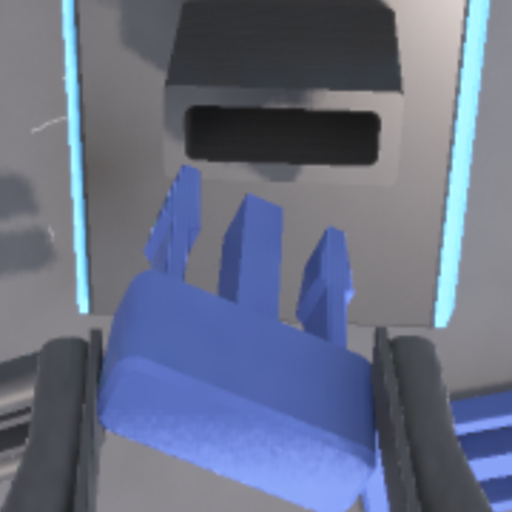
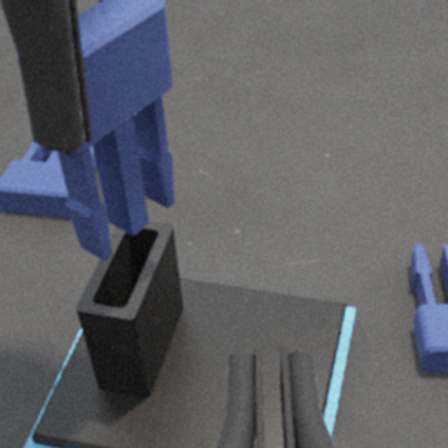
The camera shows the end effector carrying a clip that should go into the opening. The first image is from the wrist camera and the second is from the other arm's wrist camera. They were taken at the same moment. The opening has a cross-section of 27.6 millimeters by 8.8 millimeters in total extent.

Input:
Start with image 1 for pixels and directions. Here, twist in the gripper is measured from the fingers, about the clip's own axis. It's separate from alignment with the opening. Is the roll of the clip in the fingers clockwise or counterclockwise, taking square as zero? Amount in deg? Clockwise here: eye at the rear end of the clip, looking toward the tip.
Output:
24° clockwise
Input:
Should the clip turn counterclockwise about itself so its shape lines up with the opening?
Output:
Yes
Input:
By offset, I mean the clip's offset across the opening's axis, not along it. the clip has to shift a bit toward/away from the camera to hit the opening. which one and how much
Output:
toward, 4.2 mm
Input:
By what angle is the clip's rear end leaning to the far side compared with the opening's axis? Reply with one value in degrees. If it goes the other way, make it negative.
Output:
0
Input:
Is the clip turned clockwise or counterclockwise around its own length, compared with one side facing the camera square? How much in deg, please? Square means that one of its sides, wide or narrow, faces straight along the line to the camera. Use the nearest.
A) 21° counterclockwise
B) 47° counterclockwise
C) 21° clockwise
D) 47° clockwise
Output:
C
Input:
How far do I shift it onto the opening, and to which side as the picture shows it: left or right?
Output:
3.1 mm to the right
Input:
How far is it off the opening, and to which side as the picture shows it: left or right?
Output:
3.1 mm to the left
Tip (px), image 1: x=253, y=220
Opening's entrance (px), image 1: x=281, y=136
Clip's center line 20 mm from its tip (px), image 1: x=246, y=302
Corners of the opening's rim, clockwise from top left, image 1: x=184, y=104, x=382, y=111, x=377, y=167, x=184, y=160
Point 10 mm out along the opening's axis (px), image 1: x=279, y=169
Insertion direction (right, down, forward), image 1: [0.07, -0.56, 0.83]
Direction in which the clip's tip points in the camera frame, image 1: [0.07, -0.56, 0.83]
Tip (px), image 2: x=129, y=224
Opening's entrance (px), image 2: x=126, y=265
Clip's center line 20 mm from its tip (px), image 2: x=115, y=151
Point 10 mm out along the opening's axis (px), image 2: x=120, y=235
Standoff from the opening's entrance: 17.0 mm
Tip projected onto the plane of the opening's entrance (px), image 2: x=138, y=277
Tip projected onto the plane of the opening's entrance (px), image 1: x=258, y=161
